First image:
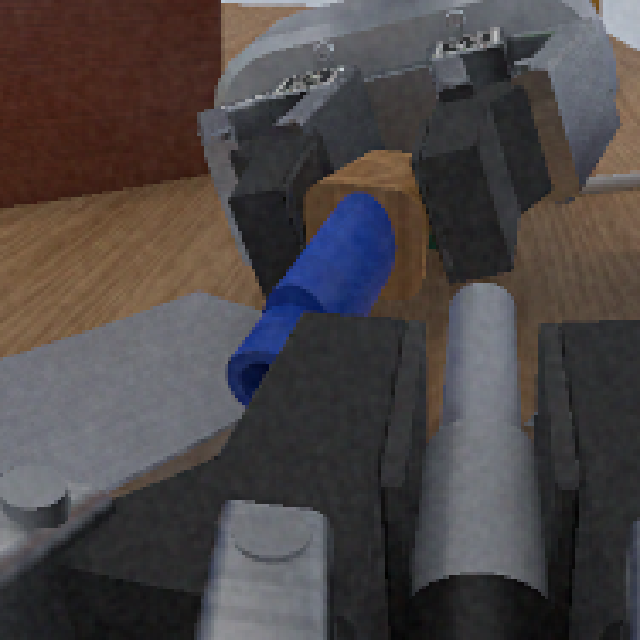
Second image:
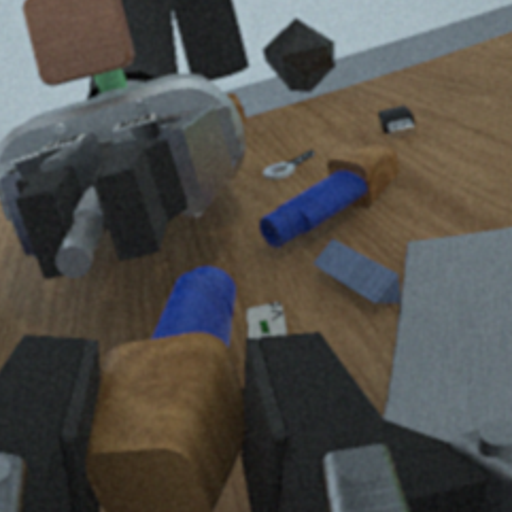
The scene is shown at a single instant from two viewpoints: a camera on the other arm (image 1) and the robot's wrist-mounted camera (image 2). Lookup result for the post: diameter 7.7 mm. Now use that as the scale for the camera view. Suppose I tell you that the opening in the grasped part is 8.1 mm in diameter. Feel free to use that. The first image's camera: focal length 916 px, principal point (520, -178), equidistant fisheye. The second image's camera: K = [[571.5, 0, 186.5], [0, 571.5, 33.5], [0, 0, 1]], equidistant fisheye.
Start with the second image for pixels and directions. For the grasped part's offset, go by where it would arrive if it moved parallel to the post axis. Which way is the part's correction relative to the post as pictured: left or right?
Left
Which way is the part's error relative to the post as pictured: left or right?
Right
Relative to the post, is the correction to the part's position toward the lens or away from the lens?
Toward the lens
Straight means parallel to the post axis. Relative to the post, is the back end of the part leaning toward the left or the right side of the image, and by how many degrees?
Toward the left side, 10 degrees
